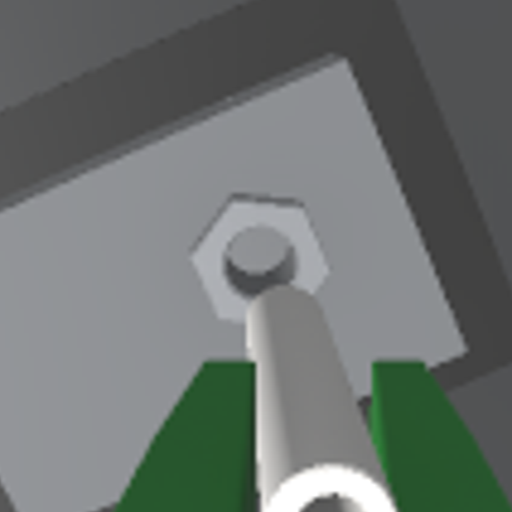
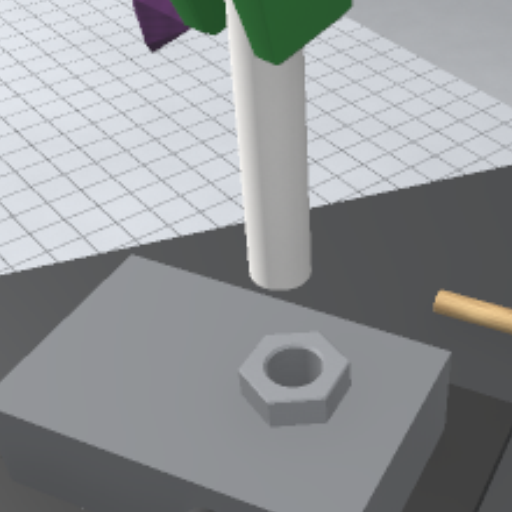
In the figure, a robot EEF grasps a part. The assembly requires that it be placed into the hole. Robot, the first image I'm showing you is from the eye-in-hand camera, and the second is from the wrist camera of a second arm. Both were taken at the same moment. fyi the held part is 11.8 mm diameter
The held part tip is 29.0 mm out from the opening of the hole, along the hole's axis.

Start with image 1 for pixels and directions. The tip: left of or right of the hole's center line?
Right
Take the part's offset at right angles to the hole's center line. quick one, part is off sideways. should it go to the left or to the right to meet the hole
to the left
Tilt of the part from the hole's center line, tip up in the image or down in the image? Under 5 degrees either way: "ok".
ok
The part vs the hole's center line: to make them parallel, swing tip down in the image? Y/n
No
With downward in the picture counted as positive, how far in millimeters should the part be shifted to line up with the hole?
-3.1 mm
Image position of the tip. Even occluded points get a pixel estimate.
[285, 324]
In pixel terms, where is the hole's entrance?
[261, 264]
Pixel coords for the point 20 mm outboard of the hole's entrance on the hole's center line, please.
[267, 290]
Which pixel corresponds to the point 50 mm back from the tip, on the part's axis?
[307, 419]
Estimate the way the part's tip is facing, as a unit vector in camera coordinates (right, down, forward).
[-0.07, -0.17, 0.98]
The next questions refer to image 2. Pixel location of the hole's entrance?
[294, 364]
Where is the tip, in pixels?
[280, 271]
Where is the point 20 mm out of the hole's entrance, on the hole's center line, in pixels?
[288, 294]
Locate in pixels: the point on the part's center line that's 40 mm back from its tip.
[268, 74]
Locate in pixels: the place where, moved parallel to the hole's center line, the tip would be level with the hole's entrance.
[289, 377]
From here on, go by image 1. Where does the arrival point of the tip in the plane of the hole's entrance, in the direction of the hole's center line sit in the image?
[274, 282]
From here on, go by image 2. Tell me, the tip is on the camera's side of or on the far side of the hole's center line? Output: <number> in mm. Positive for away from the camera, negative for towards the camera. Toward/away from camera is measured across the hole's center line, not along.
-3.6
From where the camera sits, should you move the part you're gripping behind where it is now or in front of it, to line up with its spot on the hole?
Behind
